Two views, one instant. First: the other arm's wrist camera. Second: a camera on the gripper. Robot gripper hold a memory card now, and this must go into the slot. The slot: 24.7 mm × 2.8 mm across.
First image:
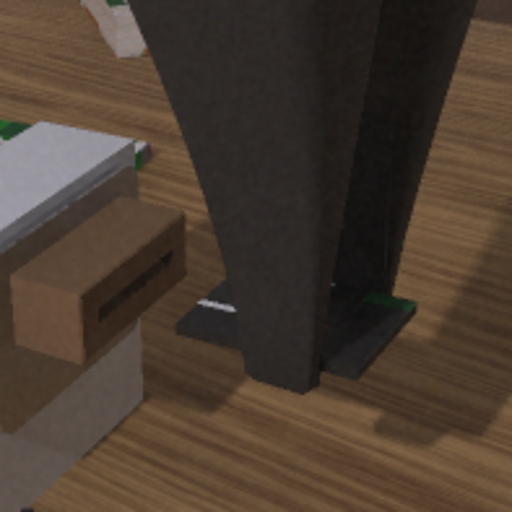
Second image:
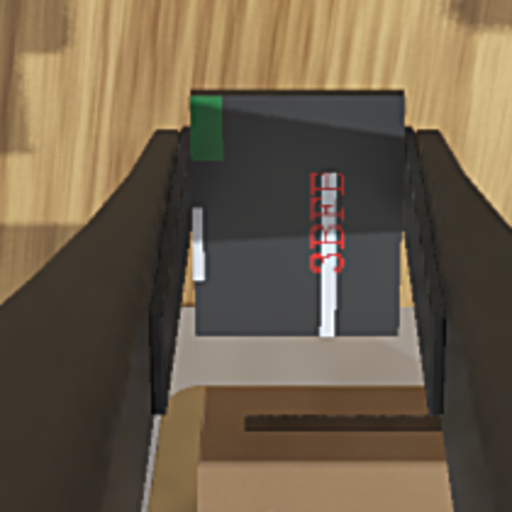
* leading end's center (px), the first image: (209, 297)
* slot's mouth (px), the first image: (136, 285)
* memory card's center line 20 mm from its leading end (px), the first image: (318, 323)
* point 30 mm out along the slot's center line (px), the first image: (298, 328)
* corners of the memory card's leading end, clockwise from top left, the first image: (174, 323), (241, 263), (241, 274), (174, 334)
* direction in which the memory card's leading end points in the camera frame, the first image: [-0.79, -0.16, 0.59]
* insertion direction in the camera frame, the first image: [-0.80, -0.18, 0.58]
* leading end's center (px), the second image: (297, 332)
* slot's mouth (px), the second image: (348, 422)
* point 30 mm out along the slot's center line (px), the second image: (351, 200)
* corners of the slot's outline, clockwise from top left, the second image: (245, 414), (451, 414), (453, 431), (244, 431)
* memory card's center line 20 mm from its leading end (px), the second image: (297, 185)
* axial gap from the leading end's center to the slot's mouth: 10.6 mm
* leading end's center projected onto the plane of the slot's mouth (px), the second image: (297, 407)
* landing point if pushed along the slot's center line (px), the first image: (155, 283)
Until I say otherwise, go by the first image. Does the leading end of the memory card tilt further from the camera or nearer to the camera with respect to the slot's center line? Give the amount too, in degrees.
1° further
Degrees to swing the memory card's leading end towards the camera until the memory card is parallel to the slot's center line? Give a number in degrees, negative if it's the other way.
1
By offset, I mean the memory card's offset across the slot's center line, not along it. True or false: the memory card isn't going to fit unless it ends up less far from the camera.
True
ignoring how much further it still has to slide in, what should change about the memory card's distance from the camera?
make it closer
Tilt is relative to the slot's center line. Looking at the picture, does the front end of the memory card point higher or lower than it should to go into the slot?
lower
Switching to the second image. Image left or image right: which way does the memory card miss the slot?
Image left
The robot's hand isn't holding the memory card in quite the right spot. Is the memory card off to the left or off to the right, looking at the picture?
It's off to the left.
